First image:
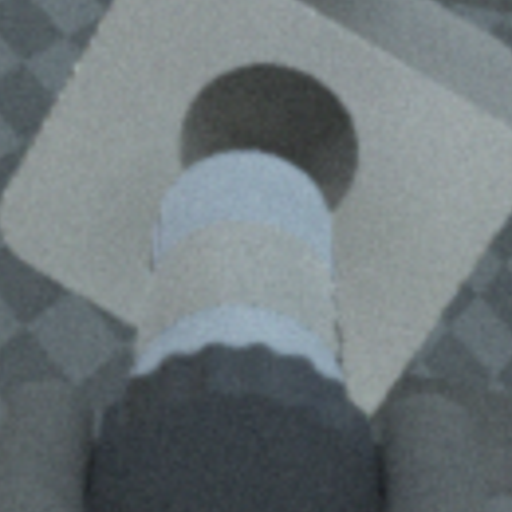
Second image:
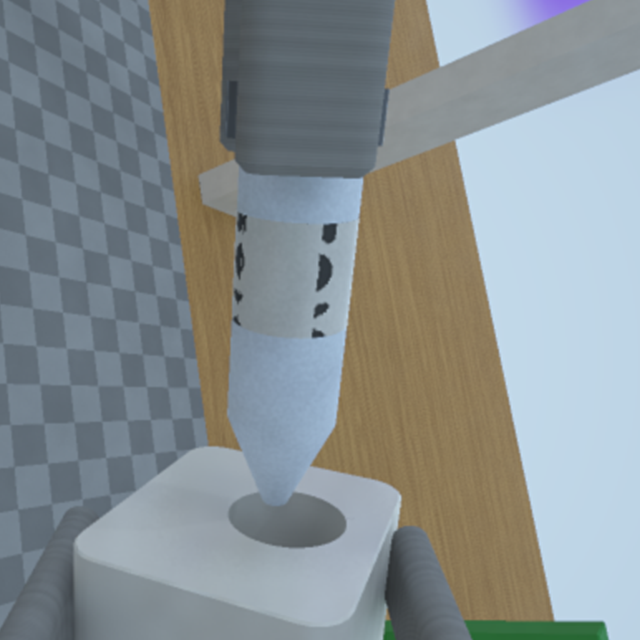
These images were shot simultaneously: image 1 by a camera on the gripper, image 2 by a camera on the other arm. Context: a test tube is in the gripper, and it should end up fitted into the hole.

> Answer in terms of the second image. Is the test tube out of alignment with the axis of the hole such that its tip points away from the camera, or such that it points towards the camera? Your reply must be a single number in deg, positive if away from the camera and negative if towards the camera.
7.1
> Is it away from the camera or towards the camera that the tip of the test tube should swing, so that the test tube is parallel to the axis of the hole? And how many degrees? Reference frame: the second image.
7.1° towards
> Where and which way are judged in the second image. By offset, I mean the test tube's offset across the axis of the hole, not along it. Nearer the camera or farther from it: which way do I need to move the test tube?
Nearer the camera.
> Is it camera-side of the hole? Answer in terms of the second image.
No.
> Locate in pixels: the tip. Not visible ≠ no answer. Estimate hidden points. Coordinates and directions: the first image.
(245, 172)
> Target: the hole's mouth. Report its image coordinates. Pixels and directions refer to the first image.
(268, 150)
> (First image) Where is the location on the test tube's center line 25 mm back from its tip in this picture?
(242, 258)
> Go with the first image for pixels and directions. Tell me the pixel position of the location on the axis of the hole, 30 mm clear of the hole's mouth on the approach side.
(235, 243)
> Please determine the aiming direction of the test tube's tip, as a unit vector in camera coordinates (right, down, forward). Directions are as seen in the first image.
[0.02, -0.28, 0.96]
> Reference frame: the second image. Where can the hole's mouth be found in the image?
(287, 516)
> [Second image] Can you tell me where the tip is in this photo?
(274, 498)
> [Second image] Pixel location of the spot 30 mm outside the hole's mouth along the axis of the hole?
(299, 369)
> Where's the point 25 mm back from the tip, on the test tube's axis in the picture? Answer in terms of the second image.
(284, 383)
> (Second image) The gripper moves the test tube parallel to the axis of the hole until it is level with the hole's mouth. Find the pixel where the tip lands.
(273, 510)
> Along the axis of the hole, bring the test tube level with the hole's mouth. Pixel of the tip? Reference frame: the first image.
(248, 165)
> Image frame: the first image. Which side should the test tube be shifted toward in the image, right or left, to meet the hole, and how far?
Right, 2 mm
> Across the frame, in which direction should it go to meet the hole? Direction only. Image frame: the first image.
right
